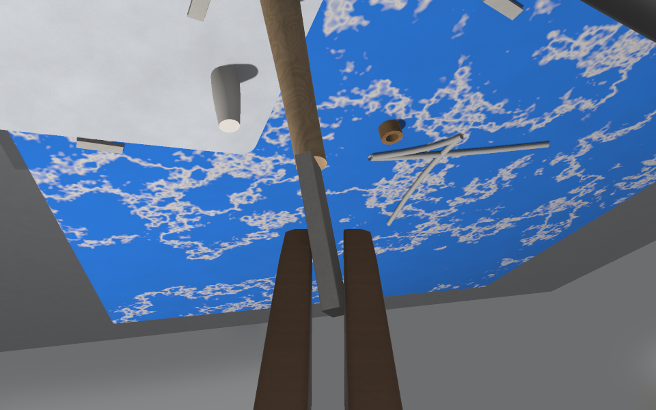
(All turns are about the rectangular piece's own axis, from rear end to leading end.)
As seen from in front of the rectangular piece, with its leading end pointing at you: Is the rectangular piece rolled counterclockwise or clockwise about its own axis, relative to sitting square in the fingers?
clockwise
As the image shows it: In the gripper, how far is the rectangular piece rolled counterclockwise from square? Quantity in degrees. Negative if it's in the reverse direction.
+14
